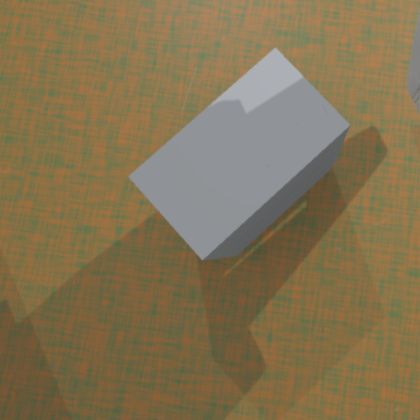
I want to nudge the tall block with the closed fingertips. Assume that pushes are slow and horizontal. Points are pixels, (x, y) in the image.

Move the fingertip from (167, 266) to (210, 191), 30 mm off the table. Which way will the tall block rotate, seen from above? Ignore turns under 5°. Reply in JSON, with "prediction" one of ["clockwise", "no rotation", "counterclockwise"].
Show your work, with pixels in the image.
In the image, it goes mostly up.
The center of mass is at (252, 171).
The push's line passes left of the center of mass.
Pushing up, left of the center of mass, turns it clockwise.
Answer: {"prediction": "clockwise"}
